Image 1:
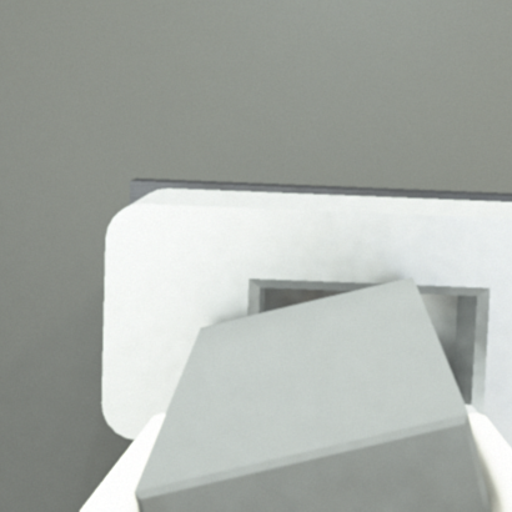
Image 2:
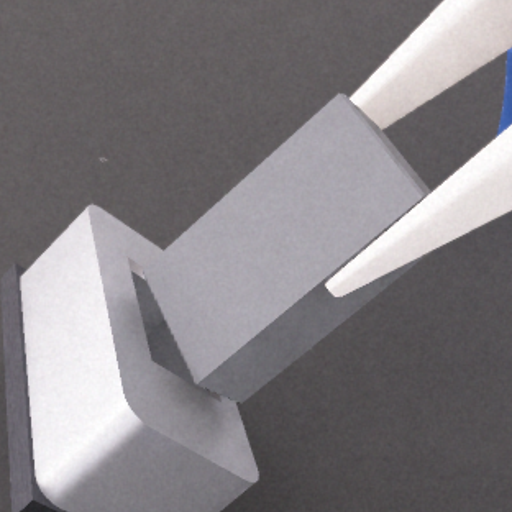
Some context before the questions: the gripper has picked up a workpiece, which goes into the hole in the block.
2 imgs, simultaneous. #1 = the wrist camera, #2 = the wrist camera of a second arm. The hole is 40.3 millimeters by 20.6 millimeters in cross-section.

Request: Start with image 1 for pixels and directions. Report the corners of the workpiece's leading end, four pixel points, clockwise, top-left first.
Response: [206, 329], [409, 281], [431, 374], [230, 421]
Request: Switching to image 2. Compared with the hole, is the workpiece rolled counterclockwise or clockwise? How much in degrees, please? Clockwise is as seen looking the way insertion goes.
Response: Counterclockwise, 16 deg
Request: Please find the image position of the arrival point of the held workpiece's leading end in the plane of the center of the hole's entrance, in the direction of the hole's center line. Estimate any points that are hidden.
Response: [177, 347]
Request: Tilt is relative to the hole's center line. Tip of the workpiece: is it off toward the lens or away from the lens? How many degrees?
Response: Toward the lens, 2°
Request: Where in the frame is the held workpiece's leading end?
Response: [188, 336]
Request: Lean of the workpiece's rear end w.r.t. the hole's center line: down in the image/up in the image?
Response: Down
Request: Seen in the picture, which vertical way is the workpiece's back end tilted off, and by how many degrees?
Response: Down, 2°
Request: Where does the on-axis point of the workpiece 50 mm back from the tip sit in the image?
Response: [337, 210]
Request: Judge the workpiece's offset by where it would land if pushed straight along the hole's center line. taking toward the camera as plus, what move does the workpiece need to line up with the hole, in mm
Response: -7 mm
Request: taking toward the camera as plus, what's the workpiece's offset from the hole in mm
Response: +7 mm
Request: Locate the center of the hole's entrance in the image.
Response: [172, 326]
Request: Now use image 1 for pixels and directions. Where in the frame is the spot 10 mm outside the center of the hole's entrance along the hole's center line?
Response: [369, 363]
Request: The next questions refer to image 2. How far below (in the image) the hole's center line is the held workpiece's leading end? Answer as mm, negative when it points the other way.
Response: 5
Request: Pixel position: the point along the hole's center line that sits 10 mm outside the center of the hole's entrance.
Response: [198, 302]
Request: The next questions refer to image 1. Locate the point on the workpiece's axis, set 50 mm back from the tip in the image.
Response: [319, 464]
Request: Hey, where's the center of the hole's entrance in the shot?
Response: [366, 349]
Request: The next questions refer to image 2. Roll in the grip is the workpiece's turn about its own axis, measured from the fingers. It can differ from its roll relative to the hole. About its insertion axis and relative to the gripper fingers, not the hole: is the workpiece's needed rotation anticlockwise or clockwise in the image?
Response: clockwise
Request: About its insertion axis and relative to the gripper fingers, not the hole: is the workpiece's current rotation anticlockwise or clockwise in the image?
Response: anticlockwise
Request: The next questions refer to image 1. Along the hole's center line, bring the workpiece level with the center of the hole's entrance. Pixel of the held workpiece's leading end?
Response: [319, 346]
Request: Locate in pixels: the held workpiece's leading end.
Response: [319, 351]
